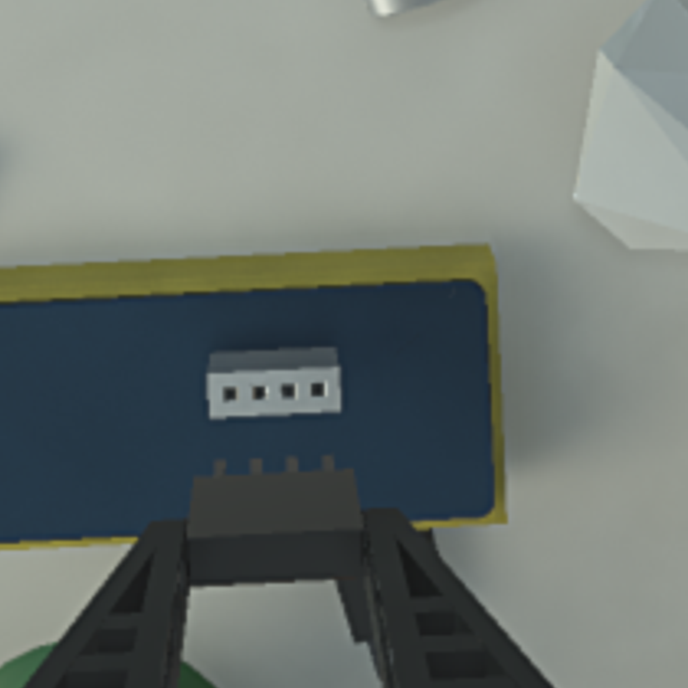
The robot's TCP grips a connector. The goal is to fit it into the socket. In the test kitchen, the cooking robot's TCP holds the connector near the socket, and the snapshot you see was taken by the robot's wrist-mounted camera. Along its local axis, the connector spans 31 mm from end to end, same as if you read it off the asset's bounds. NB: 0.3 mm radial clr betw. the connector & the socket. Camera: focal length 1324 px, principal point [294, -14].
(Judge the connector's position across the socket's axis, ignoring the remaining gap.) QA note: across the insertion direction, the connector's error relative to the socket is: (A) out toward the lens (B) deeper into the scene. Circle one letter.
A
